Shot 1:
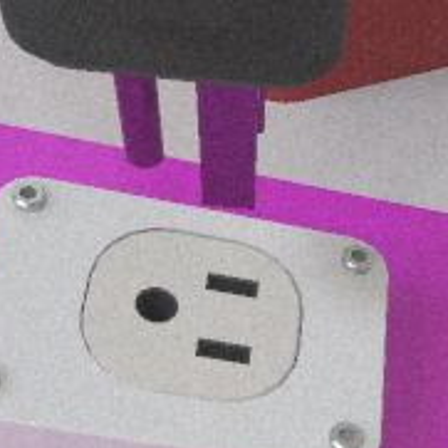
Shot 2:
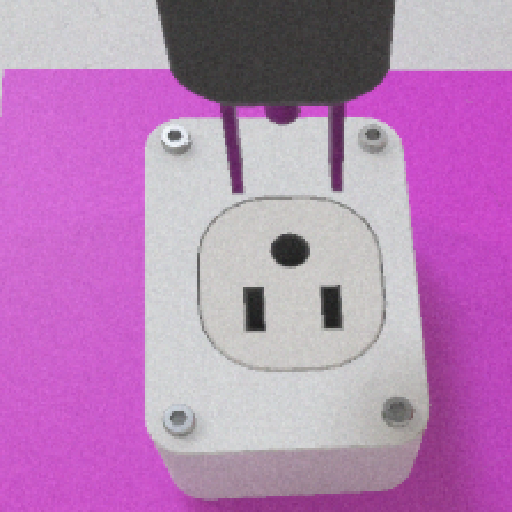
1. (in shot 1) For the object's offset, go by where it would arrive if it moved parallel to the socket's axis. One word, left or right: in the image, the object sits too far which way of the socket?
left
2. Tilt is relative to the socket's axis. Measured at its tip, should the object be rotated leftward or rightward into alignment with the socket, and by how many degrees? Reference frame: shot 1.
Leftward, 6.3°
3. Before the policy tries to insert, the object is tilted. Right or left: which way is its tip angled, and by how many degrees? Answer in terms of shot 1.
Right, 6.3 degrees
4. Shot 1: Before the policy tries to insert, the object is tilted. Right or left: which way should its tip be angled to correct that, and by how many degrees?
Left, 6.3 degrees
